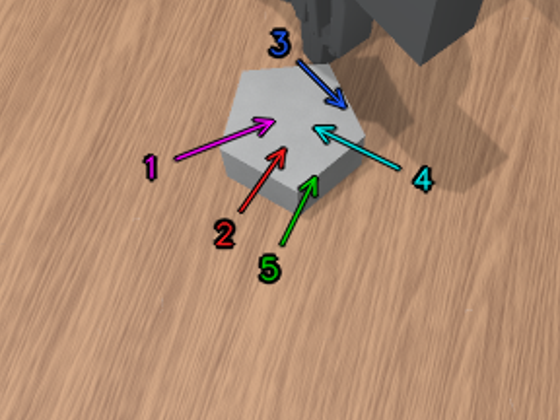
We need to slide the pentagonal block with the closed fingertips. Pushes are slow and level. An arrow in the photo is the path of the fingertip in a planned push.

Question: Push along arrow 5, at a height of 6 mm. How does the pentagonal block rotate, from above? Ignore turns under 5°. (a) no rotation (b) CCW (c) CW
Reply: b
